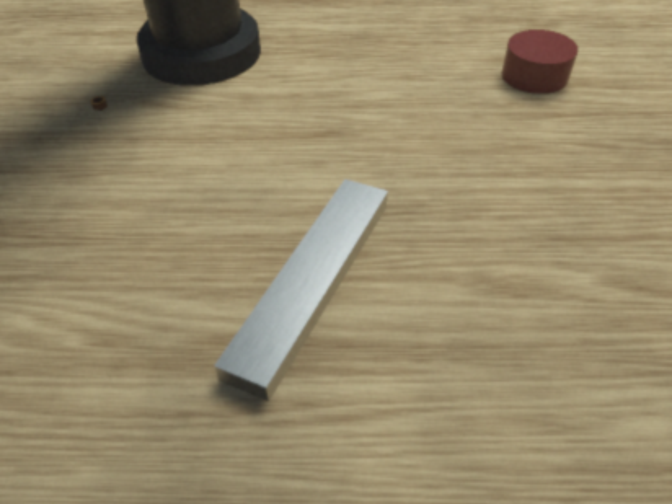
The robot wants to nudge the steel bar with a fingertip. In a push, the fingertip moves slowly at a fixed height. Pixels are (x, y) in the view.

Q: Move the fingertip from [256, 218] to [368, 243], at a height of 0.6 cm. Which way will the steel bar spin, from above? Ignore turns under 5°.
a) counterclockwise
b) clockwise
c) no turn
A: b
